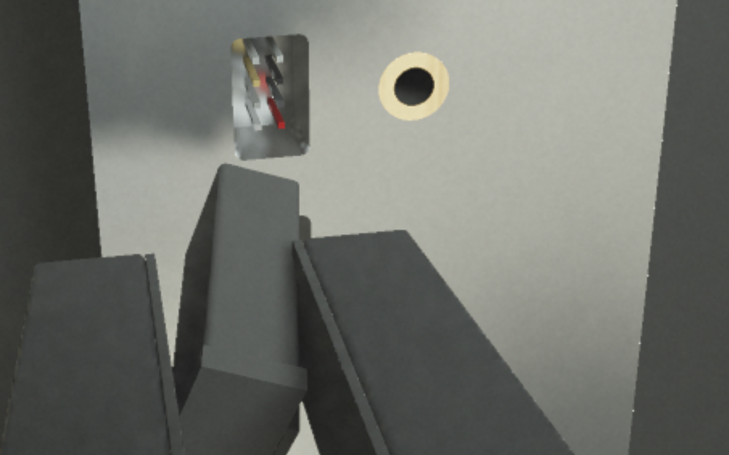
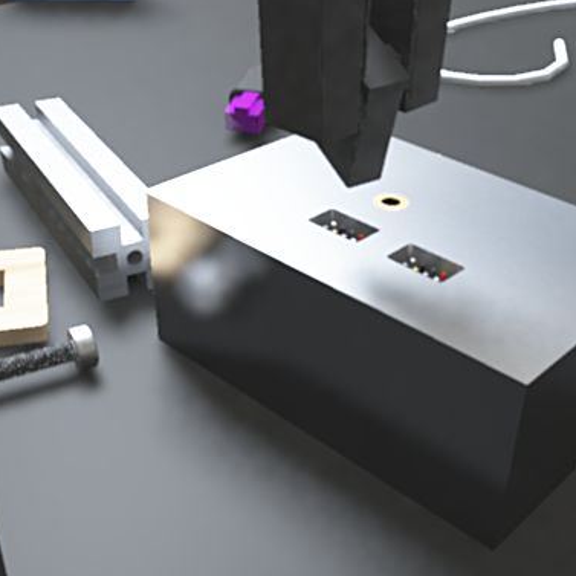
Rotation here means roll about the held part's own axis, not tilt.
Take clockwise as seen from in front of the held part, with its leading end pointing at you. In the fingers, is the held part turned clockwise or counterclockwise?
Counterclockwise

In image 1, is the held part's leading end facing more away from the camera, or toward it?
Away

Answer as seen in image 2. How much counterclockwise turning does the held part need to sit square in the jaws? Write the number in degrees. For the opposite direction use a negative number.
16

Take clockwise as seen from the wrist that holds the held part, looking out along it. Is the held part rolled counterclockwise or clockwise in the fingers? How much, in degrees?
16° clockwise

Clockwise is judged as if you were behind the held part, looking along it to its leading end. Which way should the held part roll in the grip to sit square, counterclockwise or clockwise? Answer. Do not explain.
Counterclockwise
